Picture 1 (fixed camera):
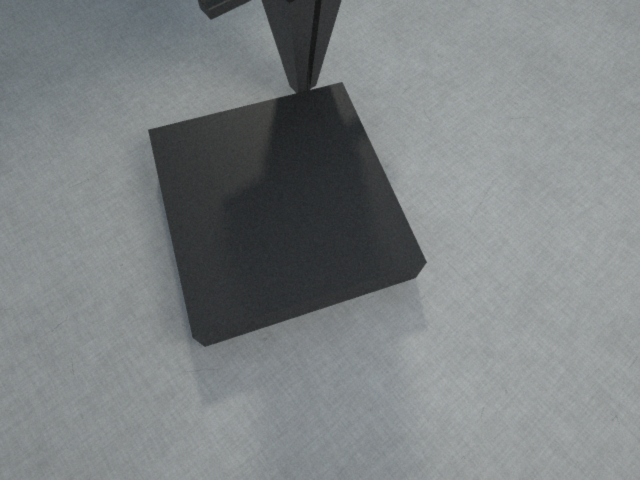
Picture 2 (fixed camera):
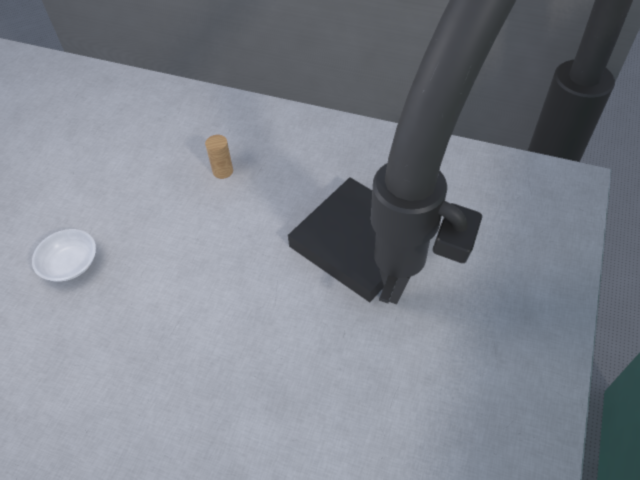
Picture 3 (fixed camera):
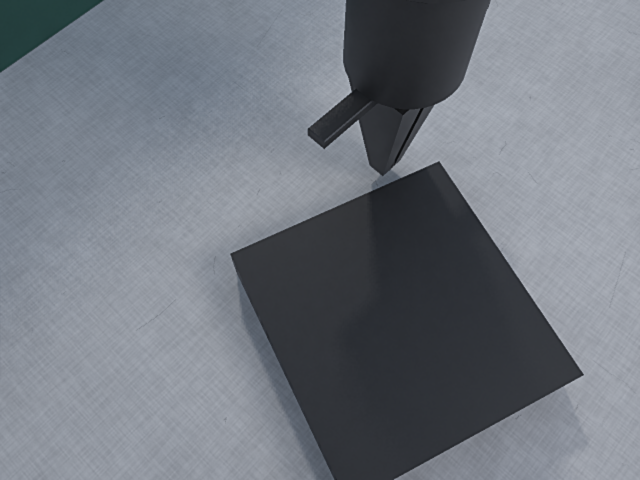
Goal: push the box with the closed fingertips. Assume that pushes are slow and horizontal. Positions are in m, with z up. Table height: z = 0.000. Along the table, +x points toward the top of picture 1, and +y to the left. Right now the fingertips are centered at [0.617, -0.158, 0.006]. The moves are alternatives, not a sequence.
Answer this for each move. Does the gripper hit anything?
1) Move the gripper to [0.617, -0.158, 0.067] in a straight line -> No.
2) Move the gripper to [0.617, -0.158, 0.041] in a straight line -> No.
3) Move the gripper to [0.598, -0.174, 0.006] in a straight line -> Yes.
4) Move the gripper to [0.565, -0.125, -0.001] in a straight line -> Yes.
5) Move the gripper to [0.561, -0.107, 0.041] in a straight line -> Yes.
